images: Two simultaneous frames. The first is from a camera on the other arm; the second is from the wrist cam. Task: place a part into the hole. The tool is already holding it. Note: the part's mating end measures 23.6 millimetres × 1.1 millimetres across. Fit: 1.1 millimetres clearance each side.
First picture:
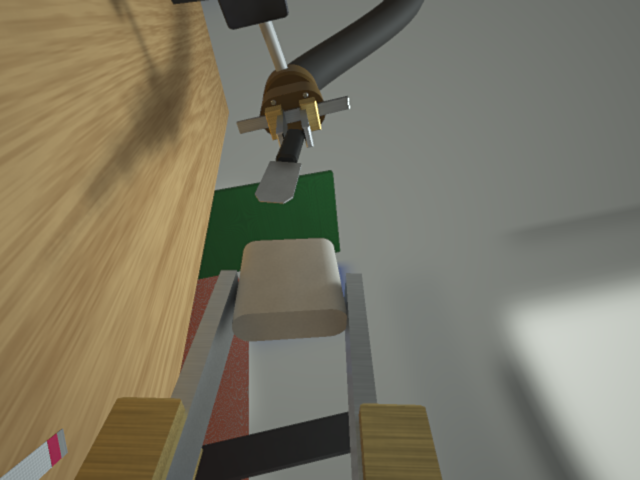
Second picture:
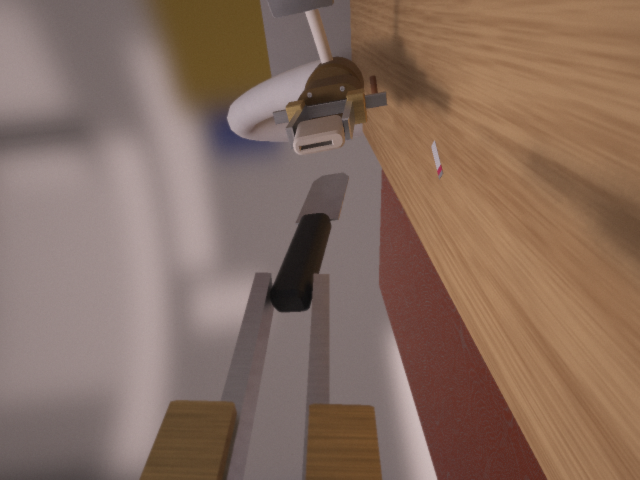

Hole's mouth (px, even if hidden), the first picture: [294, 251]
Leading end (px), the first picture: [271, 202]
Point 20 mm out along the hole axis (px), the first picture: [293, 228]
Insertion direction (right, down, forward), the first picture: [0.09, 0.58, -0.81]
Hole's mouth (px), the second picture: [316, 145]
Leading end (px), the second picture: [332, 174]
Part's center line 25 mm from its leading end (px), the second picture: [326, 192]
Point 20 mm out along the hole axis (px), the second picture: [315, 155]
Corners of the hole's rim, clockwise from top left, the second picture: [299, 146], [331, 140], [332, 144], [300, 150]
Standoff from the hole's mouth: 53.4 mm
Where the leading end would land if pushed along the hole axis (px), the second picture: [332, 146]
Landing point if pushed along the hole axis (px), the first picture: [268, 257]
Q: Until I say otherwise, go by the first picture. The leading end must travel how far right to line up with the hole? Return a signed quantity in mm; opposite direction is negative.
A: 12.3
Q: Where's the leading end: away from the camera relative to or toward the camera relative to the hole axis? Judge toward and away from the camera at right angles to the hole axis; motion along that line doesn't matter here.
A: Away
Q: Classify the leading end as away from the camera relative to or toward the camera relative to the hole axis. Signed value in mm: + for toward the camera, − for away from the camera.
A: -3.6
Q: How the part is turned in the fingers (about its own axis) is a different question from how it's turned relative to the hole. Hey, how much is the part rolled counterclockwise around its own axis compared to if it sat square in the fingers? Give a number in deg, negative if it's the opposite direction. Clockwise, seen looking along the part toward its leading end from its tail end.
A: 14.3
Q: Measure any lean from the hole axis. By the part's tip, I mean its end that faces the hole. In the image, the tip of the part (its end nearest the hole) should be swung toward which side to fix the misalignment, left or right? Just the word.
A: right
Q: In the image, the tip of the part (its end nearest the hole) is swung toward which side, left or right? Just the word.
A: left
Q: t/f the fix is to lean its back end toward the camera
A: false
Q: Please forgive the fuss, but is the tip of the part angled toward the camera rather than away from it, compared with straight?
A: No
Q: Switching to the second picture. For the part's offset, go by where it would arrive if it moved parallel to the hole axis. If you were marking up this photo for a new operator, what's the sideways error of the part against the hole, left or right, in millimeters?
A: Right, 12.8 mm
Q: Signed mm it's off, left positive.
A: -12.8 mm
